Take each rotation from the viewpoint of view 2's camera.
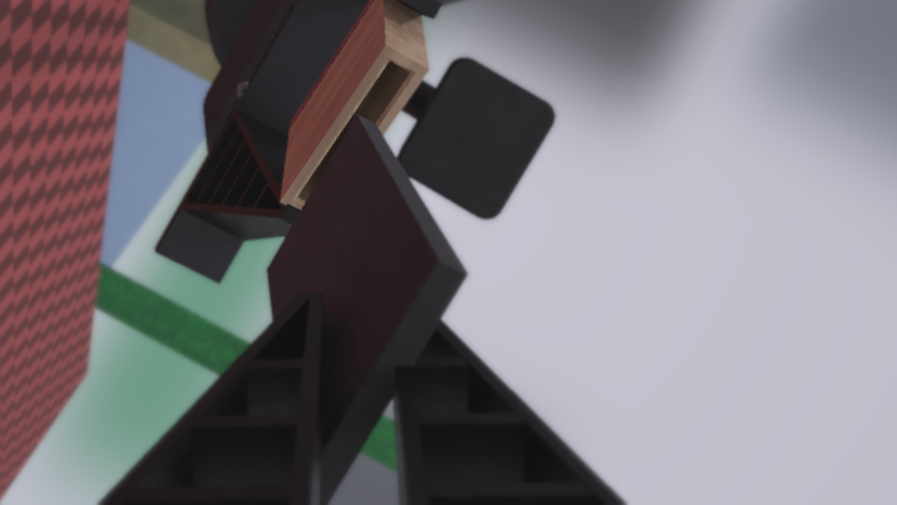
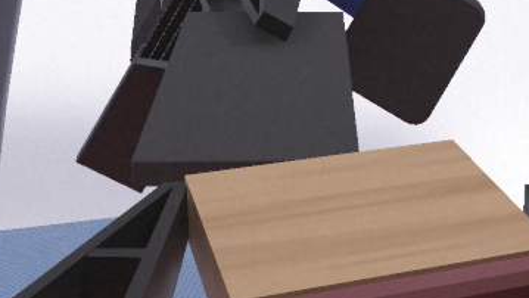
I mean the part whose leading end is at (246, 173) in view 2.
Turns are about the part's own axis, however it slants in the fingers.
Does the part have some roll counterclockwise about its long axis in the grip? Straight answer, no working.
Yes
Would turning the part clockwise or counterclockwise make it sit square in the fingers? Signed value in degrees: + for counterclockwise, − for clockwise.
-31
